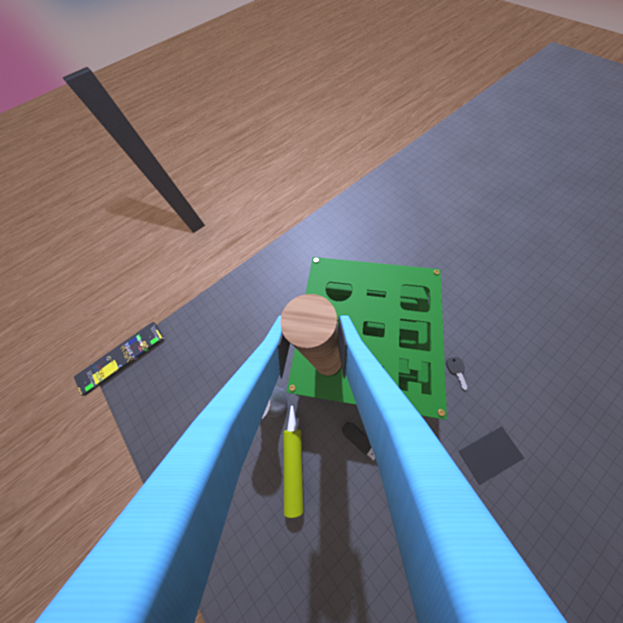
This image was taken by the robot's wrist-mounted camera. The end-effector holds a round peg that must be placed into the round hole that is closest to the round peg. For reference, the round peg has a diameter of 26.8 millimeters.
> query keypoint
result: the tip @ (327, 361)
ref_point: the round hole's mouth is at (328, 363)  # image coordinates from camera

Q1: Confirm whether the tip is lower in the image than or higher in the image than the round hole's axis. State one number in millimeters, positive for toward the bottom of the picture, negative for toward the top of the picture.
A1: -0.2

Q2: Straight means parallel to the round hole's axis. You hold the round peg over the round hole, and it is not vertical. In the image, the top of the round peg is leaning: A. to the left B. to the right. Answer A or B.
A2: A

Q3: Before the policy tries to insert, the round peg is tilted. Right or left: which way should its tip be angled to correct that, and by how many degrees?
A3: Left, 3.6 degrees
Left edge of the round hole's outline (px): (315, 363)
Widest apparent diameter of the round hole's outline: 27 px
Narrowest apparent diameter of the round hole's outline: 26 px
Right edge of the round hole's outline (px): (342, 362)
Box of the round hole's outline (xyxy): [315, 349, 342, 376]
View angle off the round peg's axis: 10.0°
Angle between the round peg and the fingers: 43.9°
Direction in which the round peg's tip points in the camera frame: [0.12, 0.35, 0.93]
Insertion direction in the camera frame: [0.06, 0.34, 0.94]
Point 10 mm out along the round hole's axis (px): (328, 361)

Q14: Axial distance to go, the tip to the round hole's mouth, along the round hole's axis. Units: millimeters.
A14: Unclear when looking along the axis: about 0 to 20 mm. A side view would settle it.
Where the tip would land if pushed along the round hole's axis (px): (327, 362)
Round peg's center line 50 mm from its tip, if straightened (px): (327, 352)
